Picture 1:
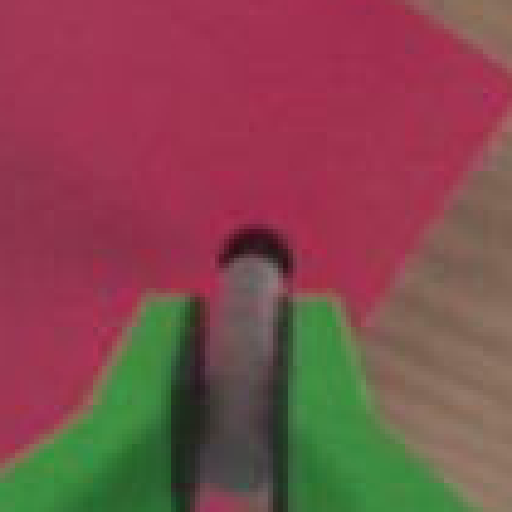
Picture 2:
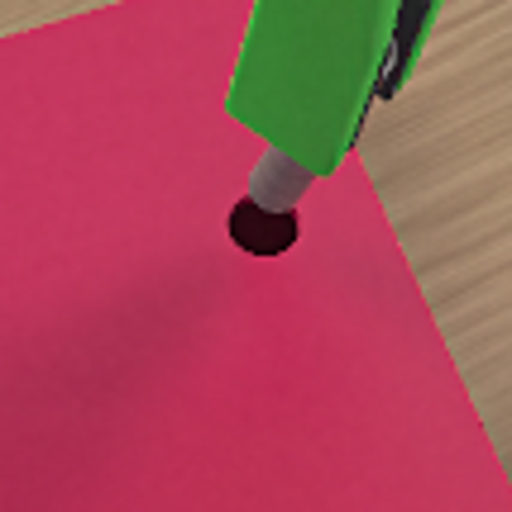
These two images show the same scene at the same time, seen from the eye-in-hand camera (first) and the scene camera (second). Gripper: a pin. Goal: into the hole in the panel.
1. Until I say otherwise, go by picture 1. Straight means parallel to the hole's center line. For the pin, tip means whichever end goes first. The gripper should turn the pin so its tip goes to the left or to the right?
So the tip goes to the right.

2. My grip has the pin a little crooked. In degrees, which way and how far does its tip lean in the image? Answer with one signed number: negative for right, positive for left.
2°

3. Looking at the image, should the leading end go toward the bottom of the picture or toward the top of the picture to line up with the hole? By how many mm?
0 mm

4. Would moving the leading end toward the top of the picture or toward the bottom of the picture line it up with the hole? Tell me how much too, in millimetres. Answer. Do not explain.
0 mm

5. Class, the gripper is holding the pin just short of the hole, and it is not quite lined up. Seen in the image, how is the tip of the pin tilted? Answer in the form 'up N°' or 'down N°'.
up 11°

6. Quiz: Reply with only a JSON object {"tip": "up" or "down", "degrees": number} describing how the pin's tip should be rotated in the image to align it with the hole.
{"tip": "down", "degrees": 11}

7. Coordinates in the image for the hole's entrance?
[255, 263]

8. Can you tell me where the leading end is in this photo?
[251, 284]

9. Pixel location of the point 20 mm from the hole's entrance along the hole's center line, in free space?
[240, 300]

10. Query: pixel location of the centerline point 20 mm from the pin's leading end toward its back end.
[244, 367]

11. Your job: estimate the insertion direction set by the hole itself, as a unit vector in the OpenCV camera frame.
[0.08, -0.08, 0.99]

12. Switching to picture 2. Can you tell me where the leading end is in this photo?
[275, 186]

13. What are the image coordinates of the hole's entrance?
[263, 224]

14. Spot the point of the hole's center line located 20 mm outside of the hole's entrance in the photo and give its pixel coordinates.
[277, 140]

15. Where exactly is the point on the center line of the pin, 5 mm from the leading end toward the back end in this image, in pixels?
[286, 169]

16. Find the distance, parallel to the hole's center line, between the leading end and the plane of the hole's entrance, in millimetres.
9 mm

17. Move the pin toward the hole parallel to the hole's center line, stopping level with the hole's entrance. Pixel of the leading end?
[268, 224]

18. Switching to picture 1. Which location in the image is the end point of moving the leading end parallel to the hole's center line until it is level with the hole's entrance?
[258, 267]
